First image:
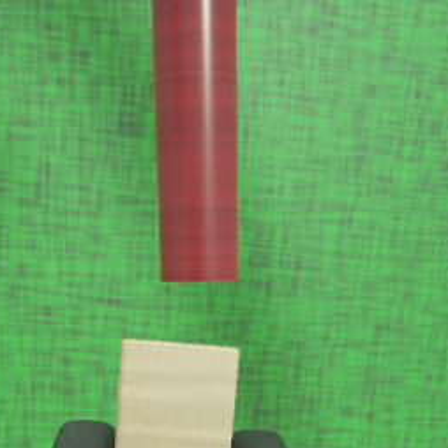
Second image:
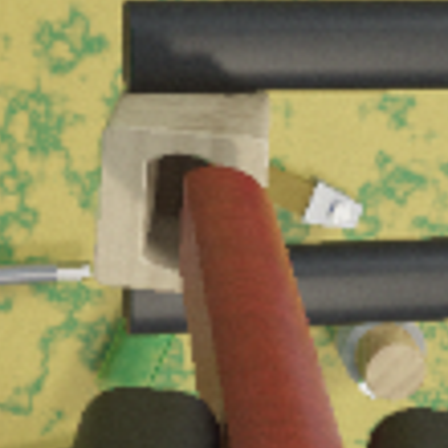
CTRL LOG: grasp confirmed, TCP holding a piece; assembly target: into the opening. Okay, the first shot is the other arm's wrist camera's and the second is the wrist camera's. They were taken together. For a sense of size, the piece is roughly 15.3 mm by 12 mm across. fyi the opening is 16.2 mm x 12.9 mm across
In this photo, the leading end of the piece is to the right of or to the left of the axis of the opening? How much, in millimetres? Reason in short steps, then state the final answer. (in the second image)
Tip at (215, 222), opening at (179, 213)
Gap along the axis ≈ 12.4 mm
Pushed straight in, it lands at (219, 198)
Its miss has a component of 39.7 px to the right
Scale that way ≈ 7.43 px/mm
Offset = 39.7 / 7.43 = 5.3 mm
Answer: 5.3 mm right

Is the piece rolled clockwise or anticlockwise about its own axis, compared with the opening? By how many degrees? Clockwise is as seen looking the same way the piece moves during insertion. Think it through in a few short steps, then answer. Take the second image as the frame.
Across its tip, its midline runs from (168, 220) to (262, 224)
Matched to the opening, that would run from (168, 219) to (262, 225)
So it's rolled about 1° anticlockwise
Answer: 1° anticlockwise

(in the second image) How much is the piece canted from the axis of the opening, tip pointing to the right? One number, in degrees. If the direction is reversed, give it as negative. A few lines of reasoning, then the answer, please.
Tip at (215, 222)
50 mm back along its center line: (252, 404)
If it were straight, that would be at (197, 353)
The difference has a component of 54.4 px to the right
At about 9.98 px/mm, that's 54.4 / 9.98 = 5.5 mm
Its tail end leans asin(5.5 / 50) = 6° that way, so its tip points to the left
Answer: -6

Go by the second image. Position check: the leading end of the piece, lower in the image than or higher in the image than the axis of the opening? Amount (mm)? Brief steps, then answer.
Tip at (215, 222), opening at (179, 213)
Gap along the axis ≈ 12.4 mm
Pushed straight in, it lands at (219, 198)
Its miss has a component of 15.3 px toward the top of the picture
Scale that way ≈ 7.25 px/mm
Offset = 15.3 / 7.25 = 2.1 mm
Answer: 2.1 mm higher

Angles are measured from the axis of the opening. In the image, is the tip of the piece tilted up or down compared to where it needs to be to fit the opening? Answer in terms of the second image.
up
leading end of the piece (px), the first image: (199, 280)
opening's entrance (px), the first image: (181, 343)
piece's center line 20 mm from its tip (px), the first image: (197, 170)
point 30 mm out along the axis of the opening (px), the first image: (193, 190)
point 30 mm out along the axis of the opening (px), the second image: (165, 278)
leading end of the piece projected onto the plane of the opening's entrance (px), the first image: (194, 345)

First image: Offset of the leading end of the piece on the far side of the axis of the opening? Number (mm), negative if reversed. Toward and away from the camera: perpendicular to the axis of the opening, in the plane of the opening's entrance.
-5.1
